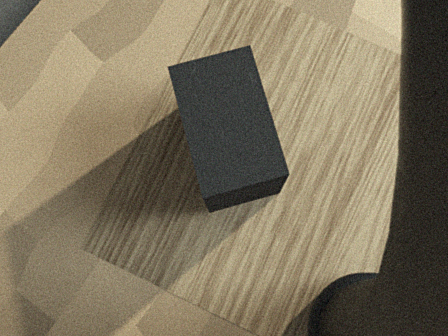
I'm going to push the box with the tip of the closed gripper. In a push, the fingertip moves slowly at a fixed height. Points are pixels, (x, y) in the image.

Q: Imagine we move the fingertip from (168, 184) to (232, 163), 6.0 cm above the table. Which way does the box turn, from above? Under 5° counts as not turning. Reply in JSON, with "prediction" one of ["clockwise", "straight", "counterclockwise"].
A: {"prediction": "counterclockwise"}
